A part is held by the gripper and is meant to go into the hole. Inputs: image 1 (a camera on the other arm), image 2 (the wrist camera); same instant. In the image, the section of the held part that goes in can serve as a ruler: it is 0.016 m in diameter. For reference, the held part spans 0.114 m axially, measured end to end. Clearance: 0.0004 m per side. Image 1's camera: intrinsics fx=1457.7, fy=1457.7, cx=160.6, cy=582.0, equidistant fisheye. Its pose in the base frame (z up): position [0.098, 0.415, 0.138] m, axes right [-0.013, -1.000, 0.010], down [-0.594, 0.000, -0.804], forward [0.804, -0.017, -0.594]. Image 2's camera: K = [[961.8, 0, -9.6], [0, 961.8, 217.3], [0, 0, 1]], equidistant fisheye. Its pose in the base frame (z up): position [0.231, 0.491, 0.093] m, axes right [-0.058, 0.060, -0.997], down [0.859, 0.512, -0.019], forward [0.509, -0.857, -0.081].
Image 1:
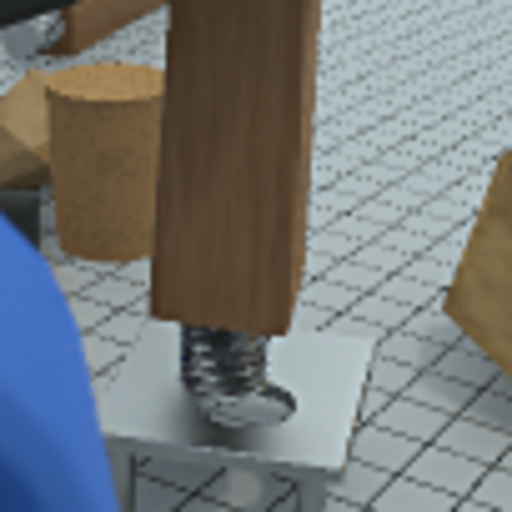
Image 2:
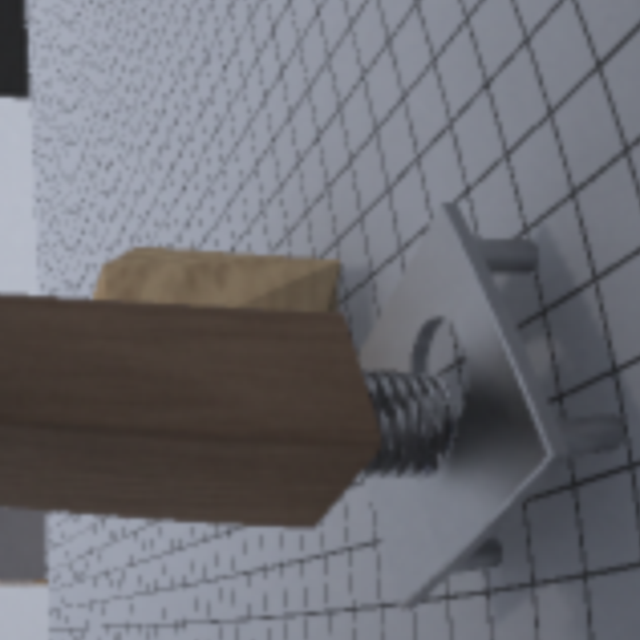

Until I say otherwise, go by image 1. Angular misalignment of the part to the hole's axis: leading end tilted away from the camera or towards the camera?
Away
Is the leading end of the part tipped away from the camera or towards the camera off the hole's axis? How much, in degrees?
Away, 5 degrees
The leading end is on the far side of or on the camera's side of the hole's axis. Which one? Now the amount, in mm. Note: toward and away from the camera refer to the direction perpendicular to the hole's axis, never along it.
Far side, 6 mm
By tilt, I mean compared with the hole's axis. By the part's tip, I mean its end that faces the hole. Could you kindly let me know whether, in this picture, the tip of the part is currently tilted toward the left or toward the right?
The tip is tilted toward the left.
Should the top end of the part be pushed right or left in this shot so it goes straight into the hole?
Left.
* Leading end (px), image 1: (222, 379)
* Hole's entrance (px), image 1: (247, 402)
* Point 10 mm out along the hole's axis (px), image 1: (249, 350)
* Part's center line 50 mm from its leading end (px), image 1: (240, 112)
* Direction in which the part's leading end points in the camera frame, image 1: [-0.03, 0.74, 0.67]
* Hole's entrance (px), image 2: (437, 373)
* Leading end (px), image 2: (429, 425)
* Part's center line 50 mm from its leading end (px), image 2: (103, 409)
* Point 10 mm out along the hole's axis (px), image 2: (379, 376)
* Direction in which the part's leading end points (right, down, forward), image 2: [0.99, 0.11, 0.11]
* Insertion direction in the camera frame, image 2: [1.00, 0.02, 0.08]
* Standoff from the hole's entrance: 1 mm
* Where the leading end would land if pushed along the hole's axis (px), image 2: (433, 425)
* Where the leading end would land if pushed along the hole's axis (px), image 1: (222, 383)
